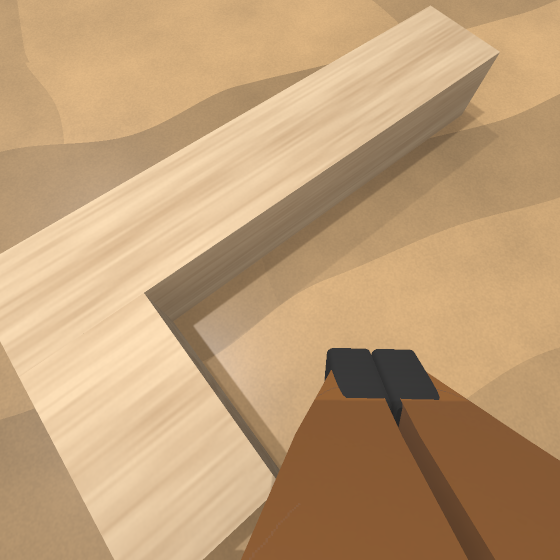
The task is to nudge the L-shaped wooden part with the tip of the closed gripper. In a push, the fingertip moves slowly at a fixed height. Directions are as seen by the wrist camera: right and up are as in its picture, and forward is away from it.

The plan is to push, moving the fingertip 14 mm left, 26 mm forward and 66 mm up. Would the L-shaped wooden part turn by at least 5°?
Yes.

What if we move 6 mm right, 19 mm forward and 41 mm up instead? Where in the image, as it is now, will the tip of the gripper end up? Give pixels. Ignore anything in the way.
(371, 226)
